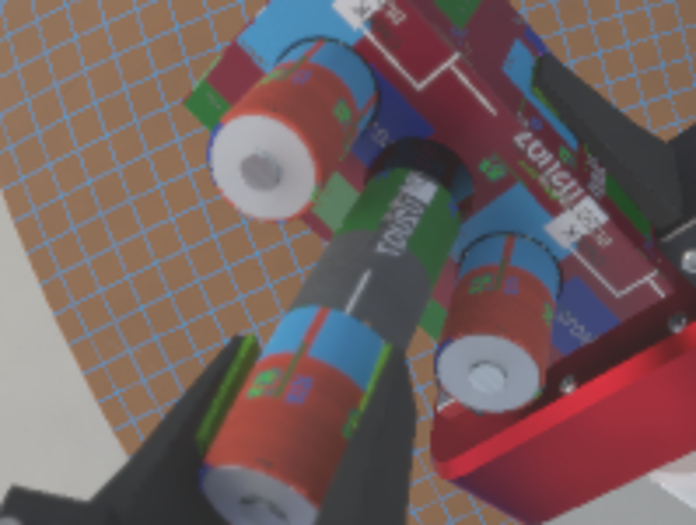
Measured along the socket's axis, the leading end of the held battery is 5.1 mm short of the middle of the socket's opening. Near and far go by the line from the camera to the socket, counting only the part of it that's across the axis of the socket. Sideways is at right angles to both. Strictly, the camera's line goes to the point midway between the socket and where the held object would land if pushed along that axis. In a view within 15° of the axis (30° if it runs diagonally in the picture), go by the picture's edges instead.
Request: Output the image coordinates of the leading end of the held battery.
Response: (410, 213)

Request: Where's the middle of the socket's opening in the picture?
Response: (419, 189)

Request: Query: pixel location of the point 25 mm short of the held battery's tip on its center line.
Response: (365, 296)

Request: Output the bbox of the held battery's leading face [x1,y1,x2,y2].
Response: [361, 167, 460, 256]

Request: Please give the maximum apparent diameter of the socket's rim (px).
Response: 108

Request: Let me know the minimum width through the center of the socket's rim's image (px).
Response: 92

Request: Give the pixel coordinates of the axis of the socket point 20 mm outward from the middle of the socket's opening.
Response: (393, 245)

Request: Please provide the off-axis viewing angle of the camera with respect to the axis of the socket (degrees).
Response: 34

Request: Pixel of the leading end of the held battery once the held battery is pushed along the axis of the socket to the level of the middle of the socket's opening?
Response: (416, 200)

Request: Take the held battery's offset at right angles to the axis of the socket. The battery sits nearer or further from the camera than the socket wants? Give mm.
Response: Further, 2.7 mm.

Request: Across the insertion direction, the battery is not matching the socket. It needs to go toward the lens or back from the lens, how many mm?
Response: Toward the lens, 2.7 mm.

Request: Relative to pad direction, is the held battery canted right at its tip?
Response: yes

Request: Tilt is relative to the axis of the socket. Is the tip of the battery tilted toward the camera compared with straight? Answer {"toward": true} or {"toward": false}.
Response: {"toward": true}

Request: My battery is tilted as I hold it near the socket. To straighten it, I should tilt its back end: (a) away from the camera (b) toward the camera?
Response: b

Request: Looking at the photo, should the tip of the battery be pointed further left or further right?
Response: It should be pointed further left.
